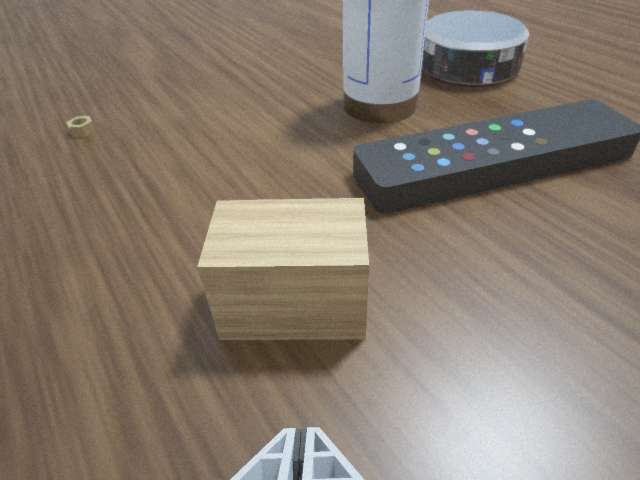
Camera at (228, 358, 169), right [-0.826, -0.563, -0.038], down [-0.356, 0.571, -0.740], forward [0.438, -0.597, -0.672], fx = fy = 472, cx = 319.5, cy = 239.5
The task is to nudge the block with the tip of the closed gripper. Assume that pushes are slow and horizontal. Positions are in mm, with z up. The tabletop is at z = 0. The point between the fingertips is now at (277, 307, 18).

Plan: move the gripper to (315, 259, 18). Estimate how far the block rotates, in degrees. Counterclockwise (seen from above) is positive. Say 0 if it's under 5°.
0
